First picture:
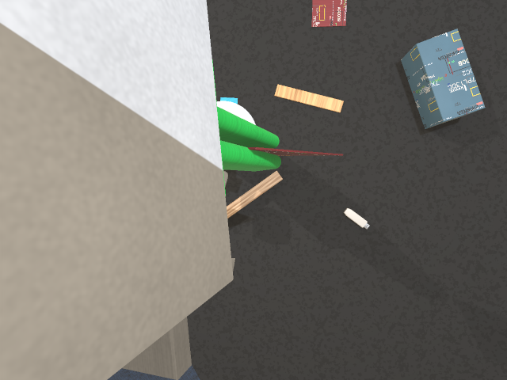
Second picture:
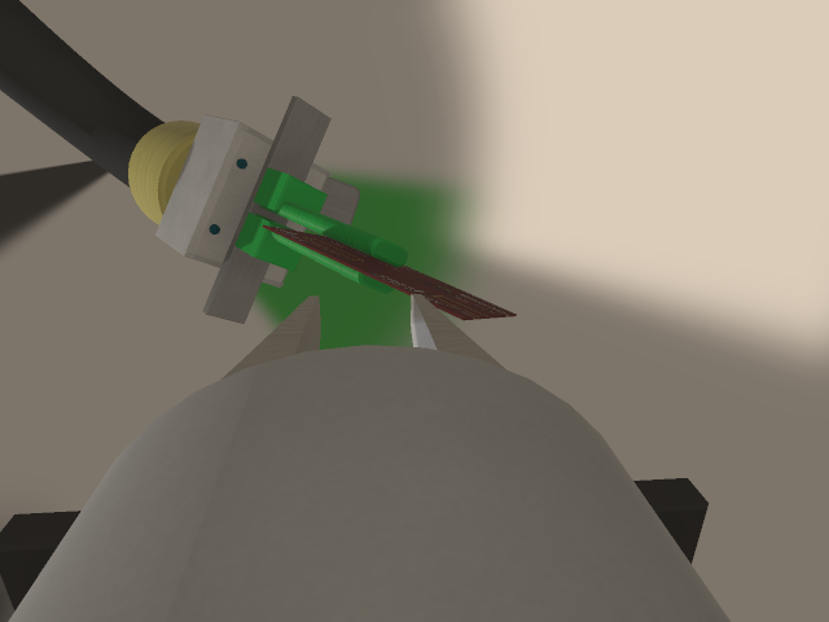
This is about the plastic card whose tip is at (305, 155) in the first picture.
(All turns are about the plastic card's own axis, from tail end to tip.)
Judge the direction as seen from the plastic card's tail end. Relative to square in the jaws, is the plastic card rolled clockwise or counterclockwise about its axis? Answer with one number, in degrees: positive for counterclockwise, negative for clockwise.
-8

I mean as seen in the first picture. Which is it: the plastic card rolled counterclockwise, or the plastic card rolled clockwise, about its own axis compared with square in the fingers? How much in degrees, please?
clockwise, 8°
